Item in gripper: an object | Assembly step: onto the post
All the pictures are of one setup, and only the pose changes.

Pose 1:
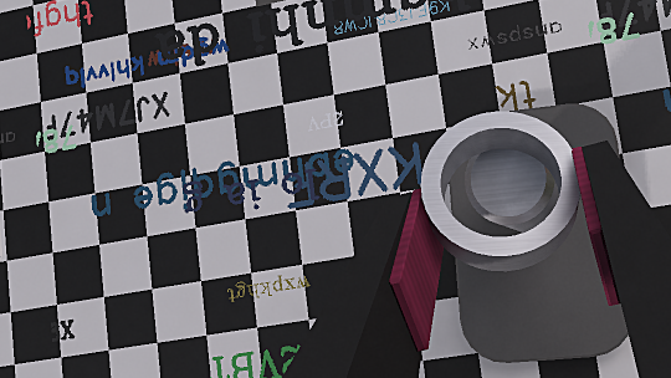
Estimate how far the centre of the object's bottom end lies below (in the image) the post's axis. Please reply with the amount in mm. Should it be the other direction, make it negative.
5.1
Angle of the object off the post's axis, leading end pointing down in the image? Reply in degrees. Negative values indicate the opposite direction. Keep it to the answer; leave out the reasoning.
19
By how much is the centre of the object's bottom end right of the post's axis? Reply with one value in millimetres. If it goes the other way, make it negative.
-0.4
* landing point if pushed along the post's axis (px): [506, 202]

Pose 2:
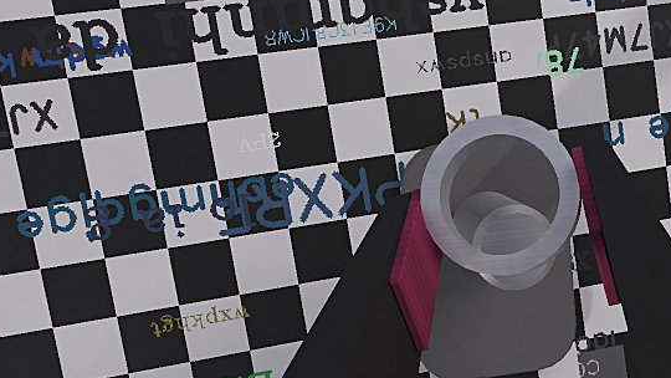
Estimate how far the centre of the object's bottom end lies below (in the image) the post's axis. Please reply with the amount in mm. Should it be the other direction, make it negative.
-12.7
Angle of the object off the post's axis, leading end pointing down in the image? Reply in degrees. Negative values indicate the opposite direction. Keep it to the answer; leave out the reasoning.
11
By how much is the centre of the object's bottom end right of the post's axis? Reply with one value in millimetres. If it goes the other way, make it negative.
-5.1
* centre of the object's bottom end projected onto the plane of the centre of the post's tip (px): [494, 193]

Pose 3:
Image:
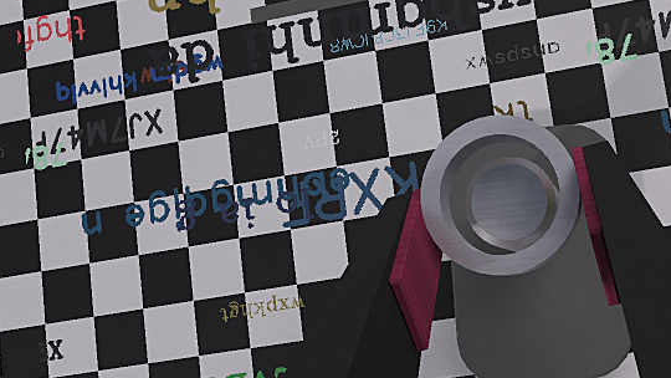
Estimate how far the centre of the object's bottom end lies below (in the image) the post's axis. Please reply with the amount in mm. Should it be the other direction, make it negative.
0.0
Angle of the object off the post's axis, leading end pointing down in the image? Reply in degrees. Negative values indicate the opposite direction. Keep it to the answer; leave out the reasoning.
0
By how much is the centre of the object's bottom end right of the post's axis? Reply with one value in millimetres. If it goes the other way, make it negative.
0.0
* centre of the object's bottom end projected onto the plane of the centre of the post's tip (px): [509, 201]

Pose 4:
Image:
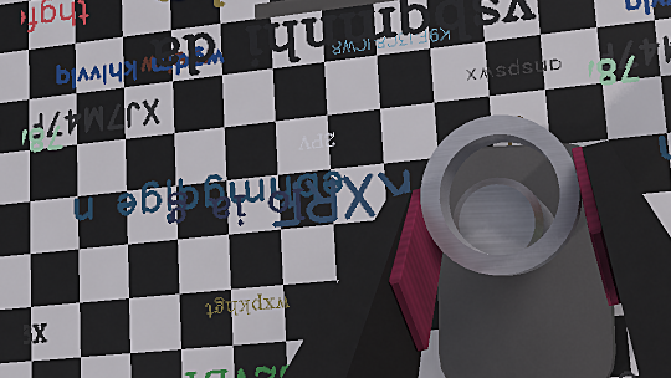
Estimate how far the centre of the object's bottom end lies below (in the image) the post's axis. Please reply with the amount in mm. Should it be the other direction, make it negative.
-4.6
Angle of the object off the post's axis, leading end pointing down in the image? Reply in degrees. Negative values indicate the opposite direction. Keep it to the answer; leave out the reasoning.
0
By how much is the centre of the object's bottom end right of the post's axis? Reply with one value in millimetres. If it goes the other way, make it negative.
2.6
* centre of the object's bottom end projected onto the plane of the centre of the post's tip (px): [508, 201]

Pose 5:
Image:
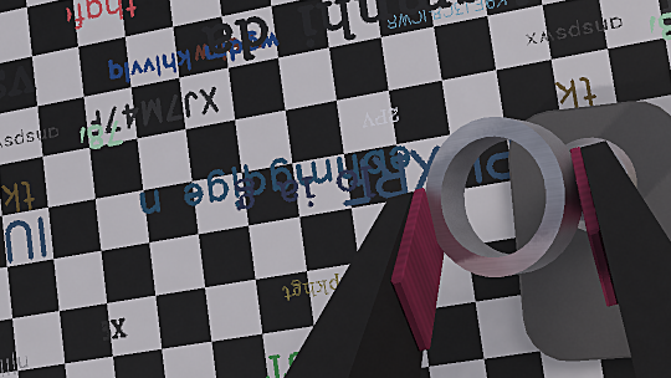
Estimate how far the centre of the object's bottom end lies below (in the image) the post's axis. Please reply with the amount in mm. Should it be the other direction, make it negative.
3.3
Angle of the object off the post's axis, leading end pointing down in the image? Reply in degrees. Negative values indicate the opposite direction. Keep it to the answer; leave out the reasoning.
-3
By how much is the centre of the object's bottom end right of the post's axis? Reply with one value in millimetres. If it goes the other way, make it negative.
-15.6
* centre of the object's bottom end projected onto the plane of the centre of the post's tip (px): [517, 199]

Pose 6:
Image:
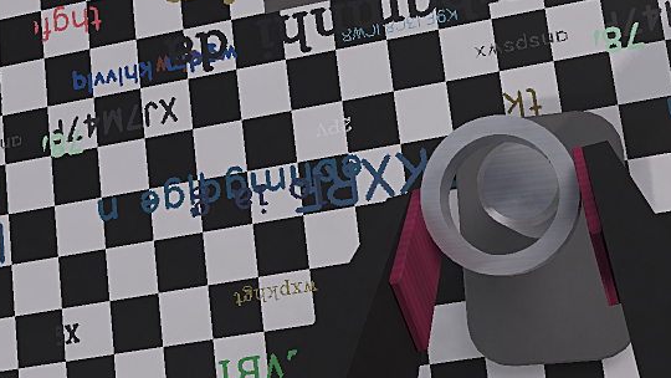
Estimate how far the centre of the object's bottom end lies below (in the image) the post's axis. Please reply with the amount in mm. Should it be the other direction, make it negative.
4.7
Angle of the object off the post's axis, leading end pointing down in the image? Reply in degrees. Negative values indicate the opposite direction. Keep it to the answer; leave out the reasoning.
0
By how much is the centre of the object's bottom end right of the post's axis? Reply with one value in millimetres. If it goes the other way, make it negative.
-1.9
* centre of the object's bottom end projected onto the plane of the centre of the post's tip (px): [511, 203]

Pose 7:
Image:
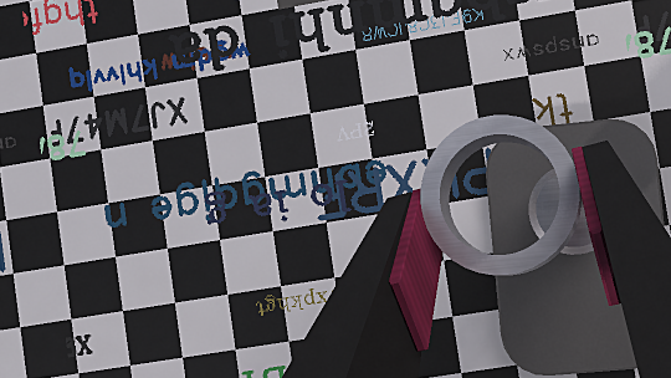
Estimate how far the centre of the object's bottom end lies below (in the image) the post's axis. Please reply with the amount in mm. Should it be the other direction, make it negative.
-1.9
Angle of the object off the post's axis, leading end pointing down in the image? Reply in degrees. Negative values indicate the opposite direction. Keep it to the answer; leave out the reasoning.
4
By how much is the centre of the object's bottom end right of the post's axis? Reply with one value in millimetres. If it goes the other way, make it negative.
-14.3
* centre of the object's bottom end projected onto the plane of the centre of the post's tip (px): [508, 200]

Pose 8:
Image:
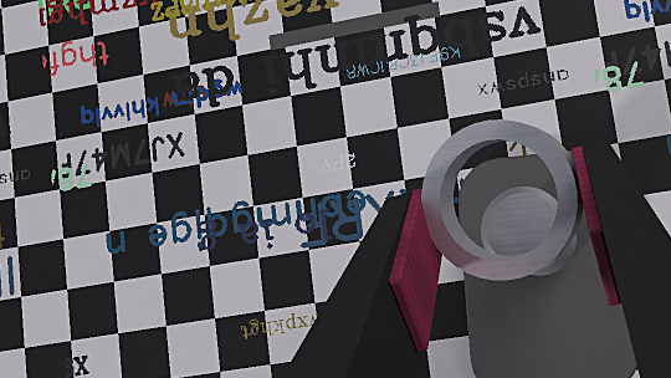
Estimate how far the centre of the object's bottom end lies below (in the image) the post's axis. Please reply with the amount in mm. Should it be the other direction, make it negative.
-5.5
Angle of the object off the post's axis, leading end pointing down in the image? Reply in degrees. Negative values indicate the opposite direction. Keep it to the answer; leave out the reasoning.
-8
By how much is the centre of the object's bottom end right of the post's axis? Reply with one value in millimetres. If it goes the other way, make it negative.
-1.3
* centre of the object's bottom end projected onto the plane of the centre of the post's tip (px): [517, 205]
